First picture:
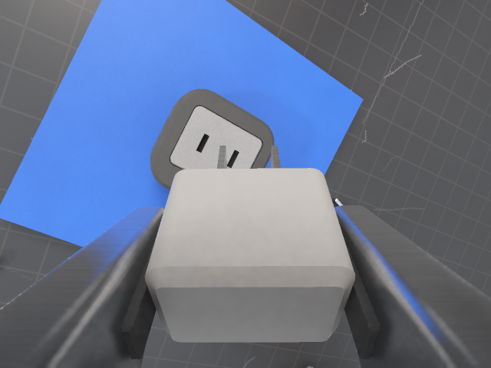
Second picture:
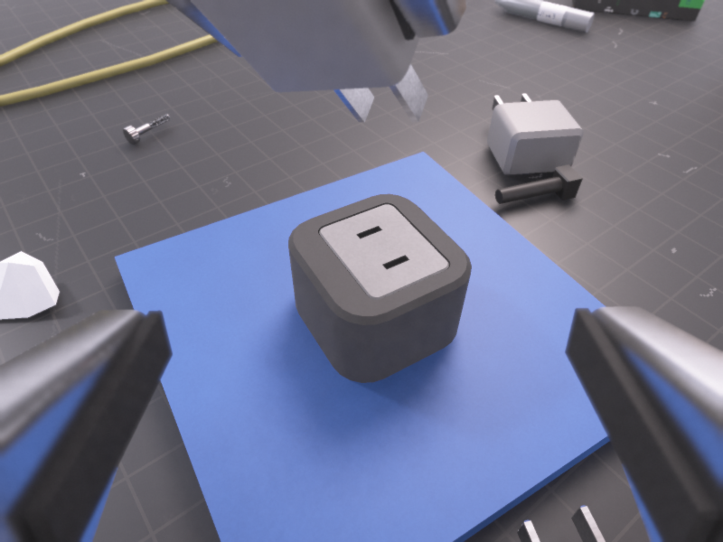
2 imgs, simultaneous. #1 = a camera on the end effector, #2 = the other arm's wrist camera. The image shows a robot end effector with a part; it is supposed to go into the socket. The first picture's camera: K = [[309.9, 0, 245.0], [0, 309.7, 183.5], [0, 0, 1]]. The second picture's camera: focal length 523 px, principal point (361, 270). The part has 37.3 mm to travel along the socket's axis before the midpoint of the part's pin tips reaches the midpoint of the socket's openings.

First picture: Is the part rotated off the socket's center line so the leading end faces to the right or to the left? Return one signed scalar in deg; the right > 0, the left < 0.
15

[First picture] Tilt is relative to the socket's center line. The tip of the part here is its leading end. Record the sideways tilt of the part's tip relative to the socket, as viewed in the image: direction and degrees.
Right, 15°

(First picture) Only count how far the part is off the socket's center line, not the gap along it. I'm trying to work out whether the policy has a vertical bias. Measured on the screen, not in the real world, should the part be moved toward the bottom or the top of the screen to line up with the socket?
Bottom

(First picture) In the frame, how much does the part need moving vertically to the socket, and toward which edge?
1.5 mm, toward the bottom edge

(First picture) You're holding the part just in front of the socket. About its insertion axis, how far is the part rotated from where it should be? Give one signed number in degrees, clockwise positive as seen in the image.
-33°

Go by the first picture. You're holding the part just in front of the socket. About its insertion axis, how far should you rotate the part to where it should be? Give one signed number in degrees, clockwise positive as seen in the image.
+33°

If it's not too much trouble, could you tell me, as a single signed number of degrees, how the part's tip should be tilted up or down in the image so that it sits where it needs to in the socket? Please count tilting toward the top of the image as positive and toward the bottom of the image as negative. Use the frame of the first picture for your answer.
-29°

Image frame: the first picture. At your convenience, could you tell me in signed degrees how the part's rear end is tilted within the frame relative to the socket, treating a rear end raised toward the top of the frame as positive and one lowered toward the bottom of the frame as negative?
-29°
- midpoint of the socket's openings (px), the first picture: (218, 151)
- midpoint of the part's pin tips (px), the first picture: (248, 155)
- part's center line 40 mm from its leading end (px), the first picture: (249, 301)
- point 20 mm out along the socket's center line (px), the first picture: (231, 155)
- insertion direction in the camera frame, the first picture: [-0.29, -0.17, 0.94]
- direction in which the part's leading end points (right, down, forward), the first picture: [0.00, -0.63, 0.77]
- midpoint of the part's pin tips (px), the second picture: (393, 110)
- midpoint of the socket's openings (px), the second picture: (382, 246)
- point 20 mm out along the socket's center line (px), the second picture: (385, 182)
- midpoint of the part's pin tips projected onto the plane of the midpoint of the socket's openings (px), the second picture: (385, 243)
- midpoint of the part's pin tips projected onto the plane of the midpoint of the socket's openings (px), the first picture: (218, 147)
